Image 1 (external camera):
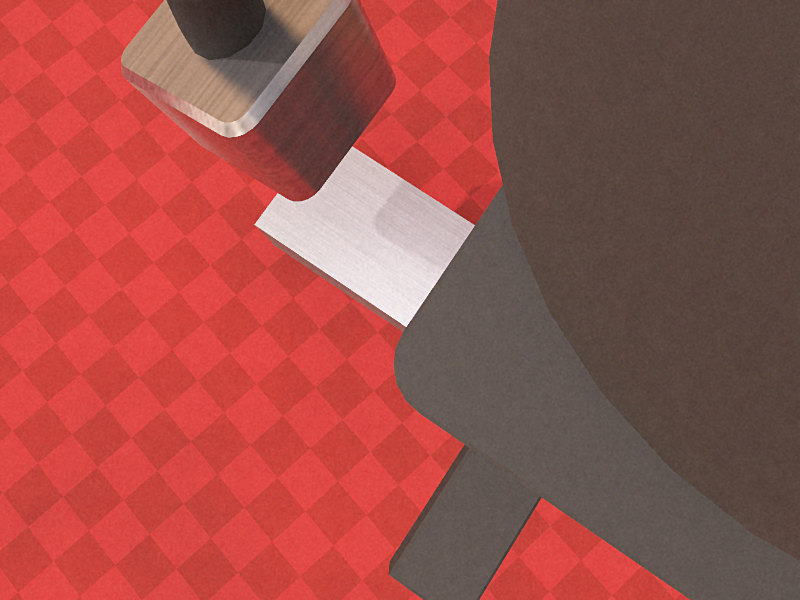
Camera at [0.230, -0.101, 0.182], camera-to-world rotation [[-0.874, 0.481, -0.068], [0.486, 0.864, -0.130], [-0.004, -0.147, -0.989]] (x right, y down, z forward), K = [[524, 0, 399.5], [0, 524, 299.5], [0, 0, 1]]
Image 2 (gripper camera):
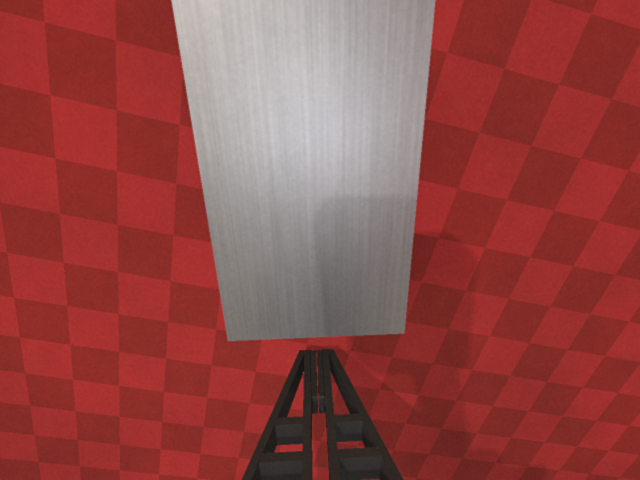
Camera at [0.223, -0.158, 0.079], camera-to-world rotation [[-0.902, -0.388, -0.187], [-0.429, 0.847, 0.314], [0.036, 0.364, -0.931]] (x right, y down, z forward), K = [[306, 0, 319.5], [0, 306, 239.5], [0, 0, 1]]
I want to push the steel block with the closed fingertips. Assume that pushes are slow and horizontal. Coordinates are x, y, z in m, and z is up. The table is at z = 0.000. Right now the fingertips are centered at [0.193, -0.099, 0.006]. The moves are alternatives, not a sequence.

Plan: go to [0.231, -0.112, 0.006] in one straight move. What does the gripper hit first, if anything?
The steel block

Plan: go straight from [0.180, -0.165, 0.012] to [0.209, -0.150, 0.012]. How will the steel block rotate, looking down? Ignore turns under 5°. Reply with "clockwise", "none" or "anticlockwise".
none

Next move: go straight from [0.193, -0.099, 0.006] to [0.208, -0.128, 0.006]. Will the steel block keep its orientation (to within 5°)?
Yes

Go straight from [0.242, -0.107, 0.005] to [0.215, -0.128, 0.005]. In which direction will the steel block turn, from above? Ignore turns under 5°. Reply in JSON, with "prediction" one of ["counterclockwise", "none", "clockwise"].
{"prediction": "counterclockwise"}

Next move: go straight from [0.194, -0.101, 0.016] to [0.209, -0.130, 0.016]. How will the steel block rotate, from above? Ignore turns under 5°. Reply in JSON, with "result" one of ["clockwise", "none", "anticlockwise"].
{"result": "none"}

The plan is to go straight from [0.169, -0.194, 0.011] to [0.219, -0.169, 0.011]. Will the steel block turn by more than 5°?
Yes.

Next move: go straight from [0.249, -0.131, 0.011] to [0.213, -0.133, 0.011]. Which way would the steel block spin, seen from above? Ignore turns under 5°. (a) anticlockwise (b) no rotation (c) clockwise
a

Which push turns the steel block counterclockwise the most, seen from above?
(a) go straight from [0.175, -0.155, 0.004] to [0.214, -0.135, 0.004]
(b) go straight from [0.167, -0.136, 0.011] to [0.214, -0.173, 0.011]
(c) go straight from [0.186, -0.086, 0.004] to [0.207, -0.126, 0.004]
(b)

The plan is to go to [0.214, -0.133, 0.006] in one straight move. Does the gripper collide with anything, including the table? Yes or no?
Yes

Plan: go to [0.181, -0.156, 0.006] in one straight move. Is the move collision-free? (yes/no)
no

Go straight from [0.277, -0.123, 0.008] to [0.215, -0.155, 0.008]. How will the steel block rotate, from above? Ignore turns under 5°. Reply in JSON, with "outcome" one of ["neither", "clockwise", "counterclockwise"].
{"outcome": "clockwise"}

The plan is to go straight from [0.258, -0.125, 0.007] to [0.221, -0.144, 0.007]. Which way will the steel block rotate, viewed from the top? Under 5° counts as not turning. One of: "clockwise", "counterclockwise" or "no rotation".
no rotation

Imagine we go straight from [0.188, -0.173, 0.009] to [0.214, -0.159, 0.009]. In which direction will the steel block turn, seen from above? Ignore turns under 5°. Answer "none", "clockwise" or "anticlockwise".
anticlockwise

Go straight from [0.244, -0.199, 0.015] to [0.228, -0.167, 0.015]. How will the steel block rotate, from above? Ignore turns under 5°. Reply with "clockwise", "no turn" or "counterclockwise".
no turn

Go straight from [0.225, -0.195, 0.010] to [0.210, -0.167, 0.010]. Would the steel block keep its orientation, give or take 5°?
No

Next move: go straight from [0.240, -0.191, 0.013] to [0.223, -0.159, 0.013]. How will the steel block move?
It slides along with almost no turn.
